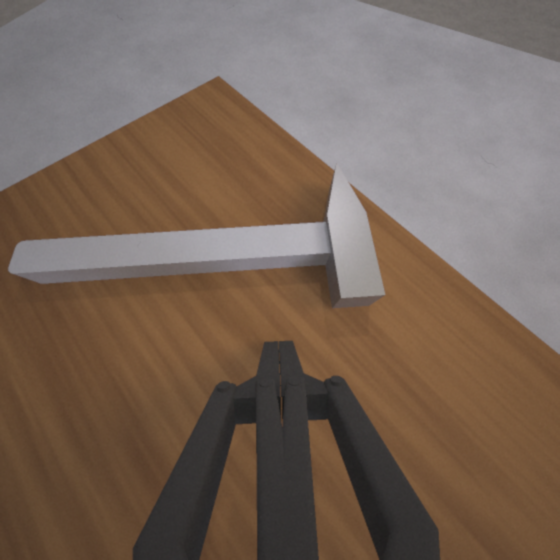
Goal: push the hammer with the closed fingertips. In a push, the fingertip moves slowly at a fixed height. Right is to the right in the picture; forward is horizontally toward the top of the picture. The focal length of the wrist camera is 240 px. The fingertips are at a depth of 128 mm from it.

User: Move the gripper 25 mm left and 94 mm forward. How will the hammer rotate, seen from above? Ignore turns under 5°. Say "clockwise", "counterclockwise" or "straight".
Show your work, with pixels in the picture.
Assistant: The push goes from (278, 349) to (241, 203).
In the picture, it goes mostly up.
The center of mass is at (325, 246). Projected to the push's height, it's at (323, 251).
The push's line passes left of the center of mass.
Pushing up, left of the center of mass, turns it clockwise.
Answer: clockwise
